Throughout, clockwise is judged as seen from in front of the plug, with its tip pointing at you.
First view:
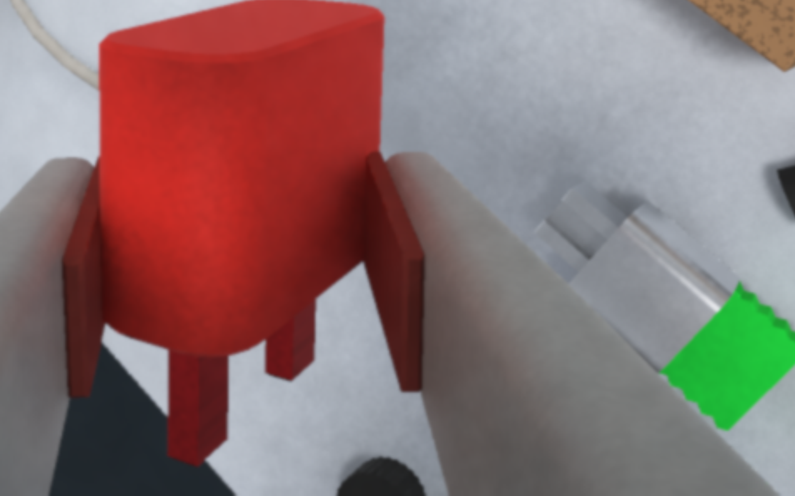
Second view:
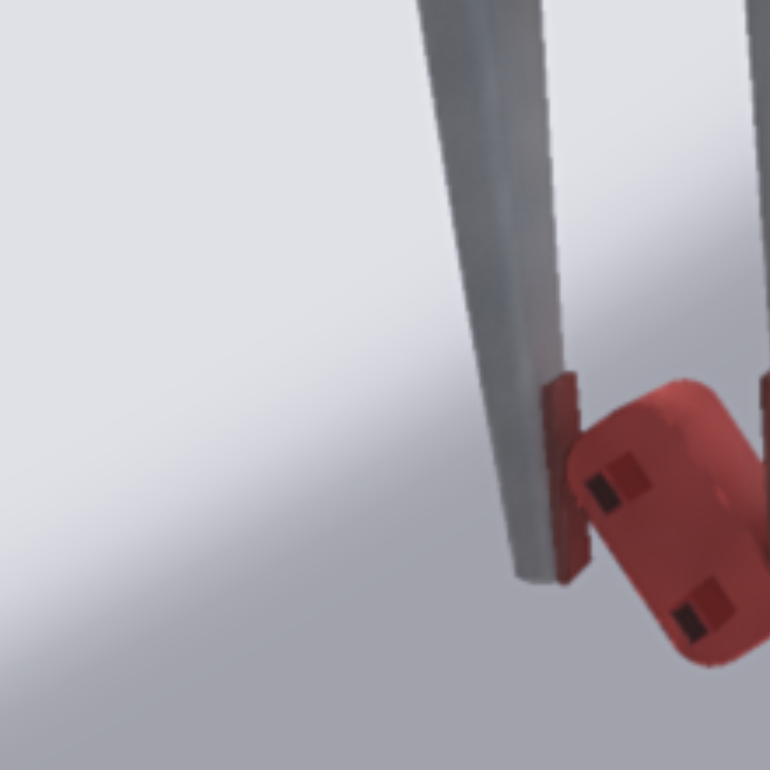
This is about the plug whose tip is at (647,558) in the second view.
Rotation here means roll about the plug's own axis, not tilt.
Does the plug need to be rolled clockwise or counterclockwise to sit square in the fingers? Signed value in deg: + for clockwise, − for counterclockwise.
31
